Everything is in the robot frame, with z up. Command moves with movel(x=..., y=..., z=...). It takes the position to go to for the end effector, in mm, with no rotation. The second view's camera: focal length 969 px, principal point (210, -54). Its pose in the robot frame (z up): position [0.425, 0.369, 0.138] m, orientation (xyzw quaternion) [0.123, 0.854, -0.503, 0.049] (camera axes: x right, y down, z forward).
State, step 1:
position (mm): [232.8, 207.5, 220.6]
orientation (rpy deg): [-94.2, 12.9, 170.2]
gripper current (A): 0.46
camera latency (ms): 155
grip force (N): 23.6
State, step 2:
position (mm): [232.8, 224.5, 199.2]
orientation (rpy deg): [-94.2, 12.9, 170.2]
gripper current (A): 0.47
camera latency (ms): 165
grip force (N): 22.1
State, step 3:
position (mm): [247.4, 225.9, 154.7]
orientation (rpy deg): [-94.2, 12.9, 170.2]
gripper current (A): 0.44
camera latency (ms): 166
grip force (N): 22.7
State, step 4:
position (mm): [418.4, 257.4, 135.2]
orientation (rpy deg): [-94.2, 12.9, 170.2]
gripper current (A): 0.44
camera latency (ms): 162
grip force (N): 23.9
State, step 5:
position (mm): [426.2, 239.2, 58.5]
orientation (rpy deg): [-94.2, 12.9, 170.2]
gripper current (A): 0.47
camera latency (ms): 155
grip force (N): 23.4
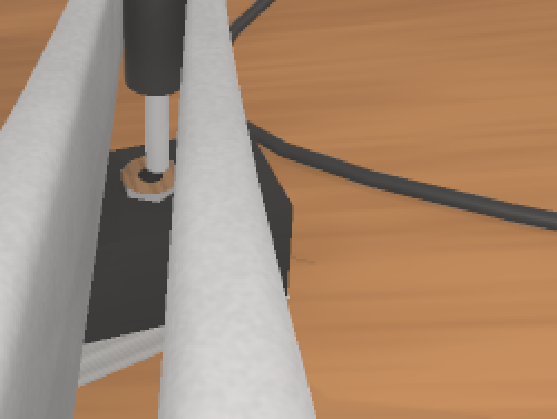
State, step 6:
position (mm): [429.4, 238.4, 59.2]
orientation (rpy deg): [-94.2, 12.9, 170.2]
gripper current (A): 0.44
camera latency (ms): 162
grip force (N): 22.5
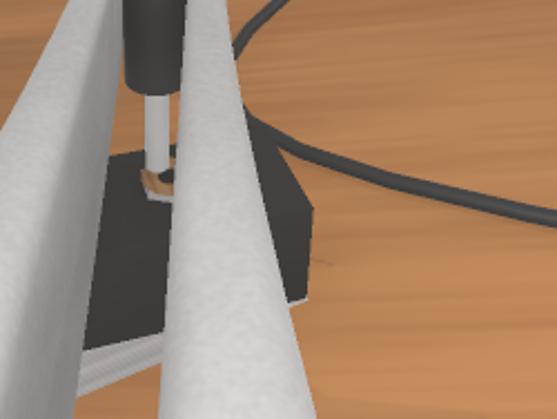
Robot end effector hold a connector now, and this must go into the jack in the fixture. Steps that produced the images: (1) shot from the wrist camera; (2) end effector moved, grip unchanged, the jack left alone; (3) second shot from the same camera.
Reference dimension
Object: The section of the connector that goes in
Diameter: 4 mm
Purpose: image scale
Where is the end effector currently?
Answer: [429.4, 238.4, 59.2]
